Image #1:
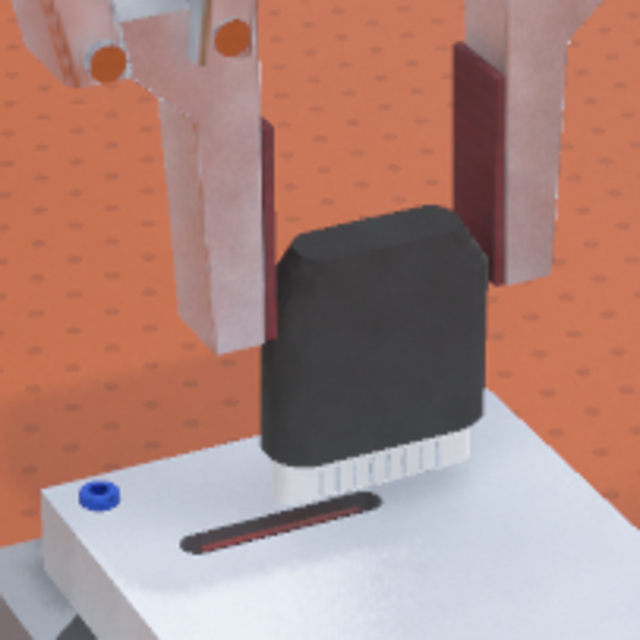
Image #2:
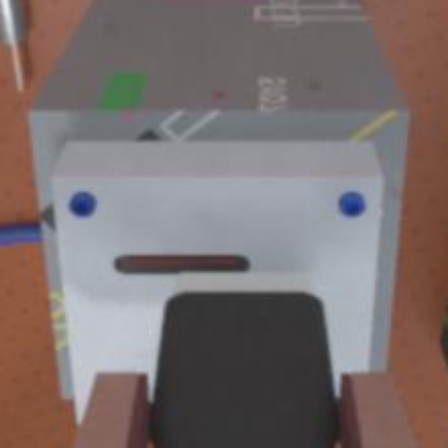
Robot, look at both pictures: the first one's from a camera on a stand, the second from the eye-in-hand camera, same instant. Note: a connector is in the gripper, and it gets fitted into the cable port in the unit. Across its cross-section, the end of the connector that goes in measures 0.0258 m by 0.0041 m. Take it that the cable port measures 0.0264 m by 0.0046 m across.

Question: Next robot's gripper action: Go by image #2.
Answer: Swing the connector's back end 3° towards the camera, pivoting on its leading end. Shift the connector 11.9 mm left. Then slide it straight in.
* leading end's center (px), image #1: (371, 475)
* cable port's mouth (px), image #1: (281, 522)
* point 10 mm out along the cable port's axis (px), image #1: (280, 449)
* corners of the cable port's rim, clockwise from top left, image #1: (175, 538), (370, 488), (387, 506), (190, 557)
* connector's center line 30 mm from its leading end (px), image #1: (375, 258)
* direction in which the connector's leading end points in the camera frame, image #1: [0.00, 0.92, 0.39]
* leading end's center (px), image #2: (244, 280)
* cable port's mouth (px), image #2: (181, 264)
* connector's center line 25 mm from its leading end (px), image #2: (244, 415)
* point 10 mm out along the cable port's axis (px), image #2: (176, 307)
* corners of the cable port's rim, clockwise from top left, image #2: (113, 254), (249, 254), (249, 274), (114, 274)
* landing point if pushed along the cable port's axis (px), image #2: (244, 266)
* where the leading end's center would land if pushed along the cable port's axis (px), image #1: (371, 500)

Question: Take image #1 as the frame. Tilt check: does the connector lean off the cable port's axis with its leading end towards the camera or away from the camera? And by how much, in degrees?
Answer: away, 3°

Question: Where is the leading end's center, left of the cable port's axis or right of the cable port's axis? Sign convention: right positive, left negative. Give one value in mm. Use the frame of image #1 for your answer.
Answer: 10.9

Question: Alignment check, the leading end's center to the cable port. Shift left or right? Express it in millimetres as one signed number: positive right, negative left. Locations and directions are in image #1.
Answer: -10.9
